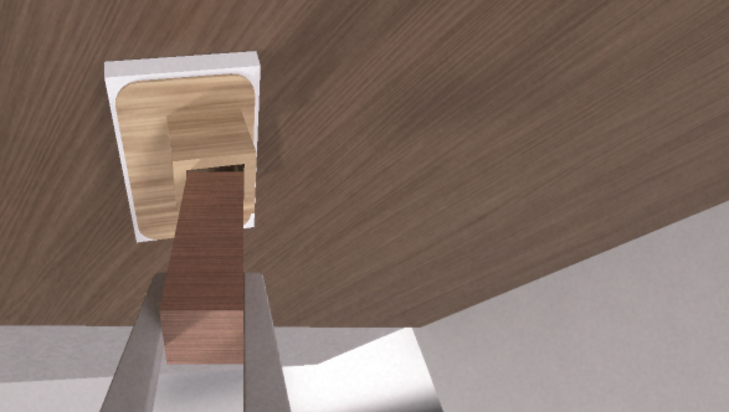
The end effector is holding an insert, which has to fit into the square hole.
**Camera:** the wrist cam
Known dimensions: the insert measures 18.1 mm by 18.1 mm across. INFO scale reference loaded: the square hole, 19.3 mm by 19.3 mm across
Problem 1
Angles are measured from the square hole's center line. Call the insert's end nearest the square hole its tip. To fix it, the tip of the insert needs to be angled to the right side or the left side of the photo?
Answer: It needs to be angled to the left side.

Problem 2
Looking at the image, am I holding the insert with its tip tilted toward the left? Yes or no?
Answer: No

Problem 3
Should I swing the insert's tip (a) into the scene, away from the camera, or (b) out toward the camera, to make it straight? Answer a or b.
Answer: b

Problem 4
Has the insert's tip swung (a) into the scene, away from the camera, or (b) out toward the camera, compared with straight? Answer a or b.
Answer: a
